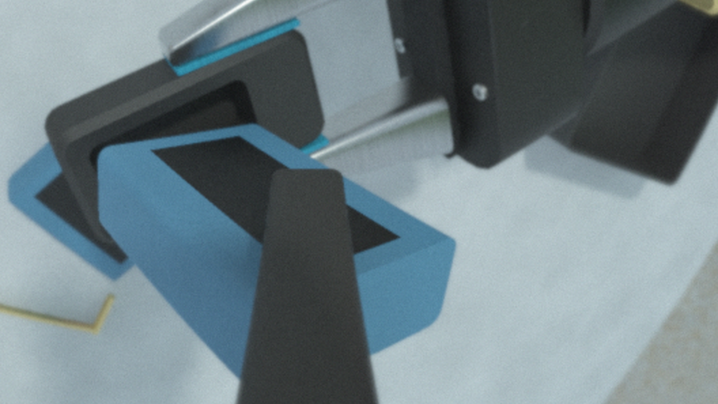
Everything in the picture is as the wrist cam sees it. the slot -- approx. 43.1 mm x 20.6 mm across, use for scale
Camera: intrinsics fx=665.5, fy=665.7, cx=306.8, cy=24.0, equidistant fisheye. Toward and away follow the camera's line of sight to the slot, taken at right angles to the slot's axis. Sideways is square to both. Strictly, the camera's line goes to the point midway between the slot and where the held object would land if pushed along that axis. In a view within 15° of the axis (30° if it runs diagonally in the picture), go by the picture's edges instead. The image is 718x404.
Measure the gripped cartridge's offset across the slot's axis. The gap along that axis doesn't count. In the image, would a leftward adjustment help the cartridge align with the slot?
No
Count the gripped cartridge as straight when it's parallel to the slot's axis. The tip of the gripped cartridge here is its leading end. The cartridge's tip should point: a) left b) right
b
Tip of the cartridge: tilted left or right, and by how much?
Left by 7°
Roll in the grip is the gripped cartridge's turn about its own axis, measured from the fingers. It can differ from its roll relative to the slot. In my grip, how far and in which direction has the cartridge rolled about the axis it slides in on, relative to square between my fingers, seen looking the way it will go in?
7° clockwise
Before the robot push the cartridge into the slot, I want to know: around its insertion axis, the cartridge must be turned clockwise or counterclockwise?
Counterclockwise
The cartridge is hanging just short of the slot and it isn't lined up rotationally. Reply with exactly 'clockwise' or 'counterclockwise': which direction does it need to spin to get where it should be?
counterclockwise
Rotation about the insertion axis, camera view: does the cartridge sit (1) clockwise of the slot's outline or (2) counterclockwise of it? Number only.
1
